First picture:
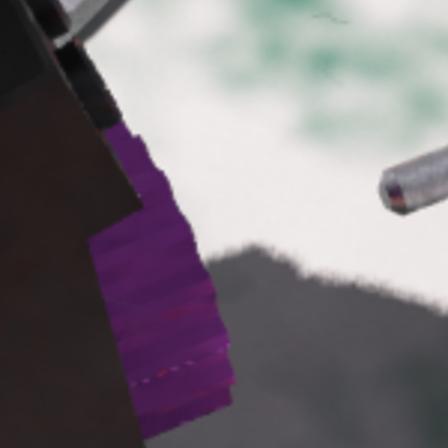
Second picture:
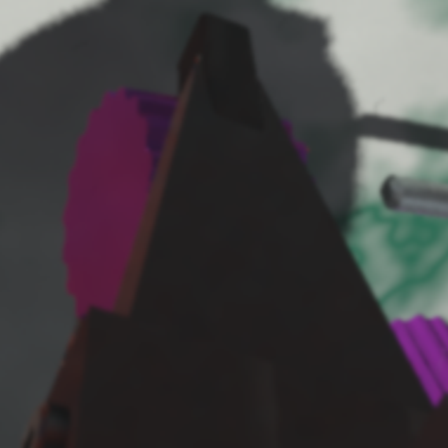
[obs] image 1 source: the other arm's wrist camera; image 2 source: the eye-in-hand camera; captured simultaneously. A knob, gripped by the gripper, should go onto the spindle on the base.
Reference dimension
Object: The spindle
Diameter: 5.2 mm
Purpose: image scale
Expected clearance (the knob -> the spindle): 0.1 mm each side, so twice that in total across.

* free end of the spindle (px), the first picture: (384, 196)
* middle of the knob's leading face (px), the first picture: (168, 263)
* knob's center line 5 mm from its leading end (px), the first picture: (119, 282)
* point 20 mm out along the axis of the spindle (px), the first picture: (203, 267)
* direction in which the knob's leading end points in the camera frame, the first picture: [0.90, -0.36, 0.25]
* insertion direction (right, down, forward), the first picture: [0.90, -0.36, 0.25]
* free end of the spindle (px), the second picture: (386, 191)
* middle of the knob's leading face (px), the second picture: (257, 220)
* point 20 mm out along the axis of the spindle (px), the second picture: (275, 175)
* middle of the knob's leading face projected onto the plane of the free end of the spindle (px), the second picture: (400, 238)
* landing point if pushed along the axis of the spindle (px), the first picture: (399, 173)
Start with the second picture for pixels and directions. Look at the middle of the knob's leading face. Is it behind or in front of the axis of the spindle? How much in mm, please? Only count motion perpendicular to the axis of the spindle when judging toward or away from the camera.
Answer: 3.9 mm in front
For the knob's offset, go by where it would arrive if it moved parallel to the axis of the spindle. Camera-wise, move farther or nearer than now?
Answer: Farther
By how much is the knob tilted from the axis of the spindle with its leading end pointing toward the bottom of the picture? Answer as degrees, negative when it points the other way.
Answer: -1
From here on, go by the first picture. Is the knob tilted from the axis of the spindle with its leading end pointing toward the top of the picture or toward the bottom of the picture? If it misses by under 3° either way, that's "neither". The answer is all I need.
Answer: neither
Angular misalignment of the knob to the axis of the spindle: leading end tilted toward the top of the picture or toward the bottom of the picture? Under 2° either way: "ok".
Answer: ok
